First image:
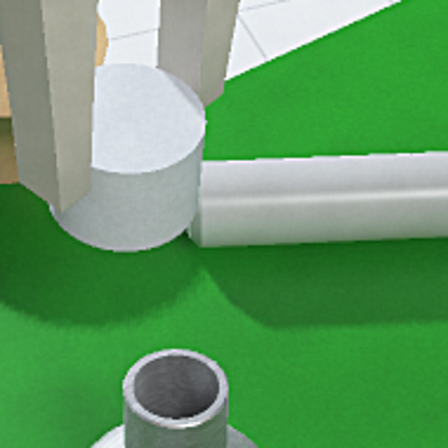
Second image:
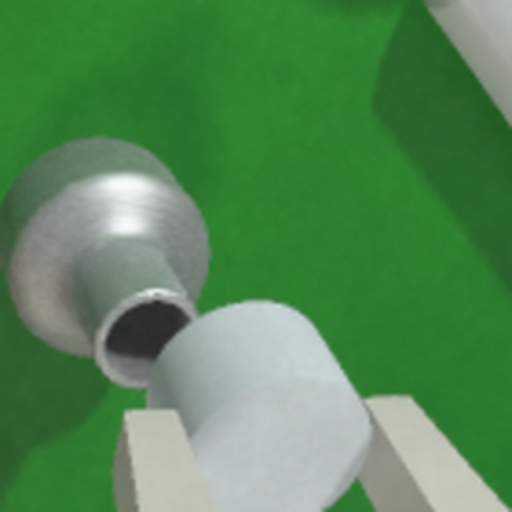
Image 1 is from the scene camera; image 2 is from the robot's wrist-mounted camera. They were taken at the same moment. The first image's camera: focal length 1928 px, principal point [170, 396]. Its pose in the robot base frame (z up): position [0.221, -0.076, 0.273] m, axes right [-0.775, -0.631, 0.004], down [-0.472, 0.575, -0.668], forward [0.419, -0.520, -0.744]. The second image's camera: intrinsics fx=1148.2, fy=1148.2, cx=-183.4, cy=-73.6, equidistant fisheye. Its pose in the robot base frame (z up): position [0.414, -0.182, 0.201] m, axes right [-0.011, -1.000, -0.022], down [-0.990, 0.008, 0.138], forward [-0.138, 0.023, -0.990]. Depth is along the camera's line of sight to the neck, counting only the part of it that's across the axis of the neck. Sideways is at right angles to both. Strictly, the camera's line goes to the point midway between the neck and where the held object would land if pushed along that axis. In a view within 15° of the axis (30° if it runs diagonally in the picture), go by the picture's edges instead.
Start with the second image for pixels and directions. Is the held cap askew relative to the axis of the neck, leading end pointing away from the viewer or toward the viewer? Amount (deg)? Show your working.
Leading end at [235, 379]
10 mm back along its center line: [261, 433]
If it were straight, that would be at [264, 426]
The difference has a component of 4.3 px away from the viewer
At about 7.26 px/mm, that's 4.3 / 7.26 = 0.6 mm
Its tail end leans asin(0.6 / 10) = 3° that way, so its leading end points toward the viewer
Final answer: toward, 3 degrees

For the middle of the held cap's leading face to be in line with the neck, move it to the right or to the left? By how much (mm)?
left, 6.8 mm

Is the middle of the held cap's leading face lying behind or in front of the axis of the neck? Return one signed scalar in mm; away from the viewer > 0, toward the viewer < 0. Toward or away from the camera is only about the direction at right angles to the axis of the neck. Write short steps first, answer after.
The second image: leading end at [235, 379], neck at [149, 341]
The first image: leading end at [122, 197], neck at [176, 386]
Let g be the gap along the axis, d the offset away from the second image's camera, and s the offset to the right in the second image
s ≈ 6.8 mm
In the second image it looks 8.5 mm out along the axis: 0.54 g + 0.84 d - 0.03 s = 8.5
In the first image it looks 25.8 mm out along the axis: 0.67 g - 0.1 d + 0.73 s = 25.8
Solving: g = 29.8 mm, d = -8.8 mm
Final answer: -8.8

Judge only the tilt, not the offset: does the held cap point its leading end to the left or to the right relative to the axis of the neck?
right
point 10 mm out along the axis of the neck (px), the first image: [176, 338]
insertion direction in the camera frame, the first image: [0.00, 0.67, 0.74]
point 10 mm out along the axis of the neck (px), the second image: [168, 377]
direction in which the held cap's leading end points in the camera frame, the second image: [0.04, -0.22, 0.98]
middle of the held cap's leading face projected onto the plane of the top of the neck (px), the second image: [167, 269]
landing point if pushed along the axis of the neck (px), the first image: [125, 346]
